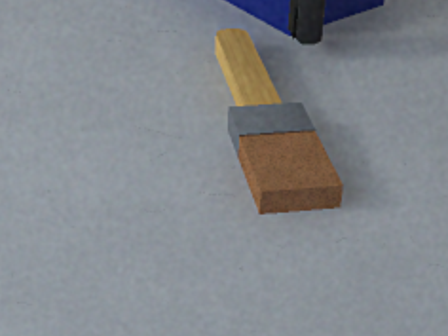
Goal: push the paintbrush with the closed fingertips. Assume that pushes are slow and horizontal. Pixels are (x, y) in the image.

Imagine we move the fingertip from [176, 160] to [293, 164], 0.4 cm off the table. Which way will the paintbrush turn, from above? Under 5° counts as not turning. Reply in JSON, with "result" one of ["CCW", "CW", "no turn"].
{"result": "CCW"}
